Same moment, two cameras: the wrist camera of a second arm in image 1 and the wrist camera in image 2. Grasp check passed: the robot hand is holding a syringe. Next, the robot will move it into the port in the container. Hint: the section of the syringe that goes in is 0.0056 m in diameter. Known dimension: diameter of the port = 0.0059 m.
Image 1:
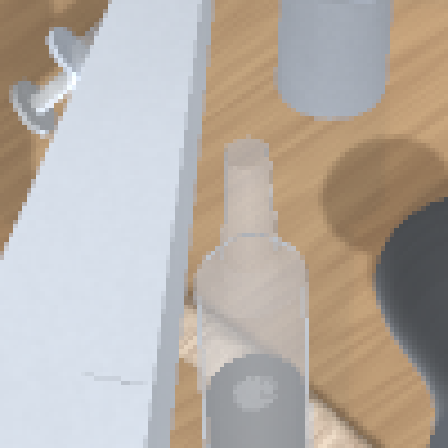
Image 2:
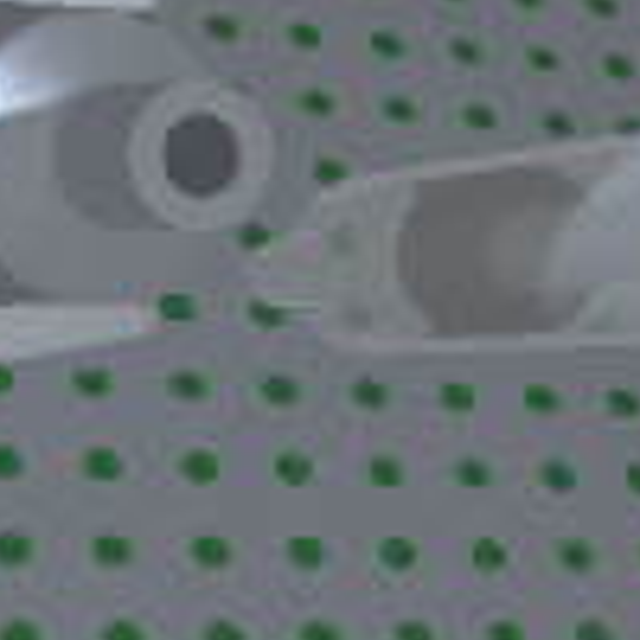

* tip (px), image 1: (246, 152)
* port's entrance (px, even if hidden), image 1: (331, 80)
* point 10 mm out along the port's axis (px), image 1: (326, 161)
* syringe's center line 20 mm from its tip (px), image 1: (252, 314)
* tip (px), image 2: (278, 273)
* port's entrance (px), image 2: (201, 155)
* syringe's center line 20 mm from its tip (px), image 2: (404, 261)
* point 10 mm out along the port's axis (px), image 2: (264, 155)
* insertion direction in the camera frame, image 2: [-0.60, -0.02, 0.80]
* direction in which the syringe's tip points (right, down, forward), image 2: [-0.55, 0.05, 0.83]
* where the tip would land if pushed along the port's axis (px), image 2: (213, 269)
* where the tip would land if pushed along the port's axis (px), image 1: (249, 71)

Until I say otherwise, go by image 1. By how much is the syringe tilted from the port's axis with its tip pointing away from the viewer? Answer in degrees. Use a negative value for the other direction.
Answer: 3.6

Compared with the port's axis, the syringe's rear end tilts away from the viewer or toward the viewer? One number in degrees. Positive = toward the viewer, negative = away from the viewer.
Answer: 3.6

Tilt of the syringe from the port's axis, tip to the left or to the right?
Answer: left

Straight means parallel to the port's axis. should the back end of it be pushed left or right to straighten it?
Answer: left

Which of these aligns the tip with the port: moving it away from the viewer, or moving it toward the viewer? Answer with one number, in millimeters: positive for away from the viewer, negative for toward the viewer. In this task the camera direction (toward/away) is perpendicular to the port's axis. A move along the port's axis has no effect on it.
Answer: -1

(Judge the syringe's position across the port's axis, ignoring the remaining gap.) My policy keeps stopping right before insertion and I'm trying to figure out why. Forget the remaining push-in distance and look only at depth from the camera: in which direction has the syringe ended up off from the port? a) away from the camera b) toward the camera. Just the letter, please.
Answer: a

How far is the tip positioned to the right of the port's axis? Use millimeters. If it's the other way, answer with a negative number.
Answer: -8
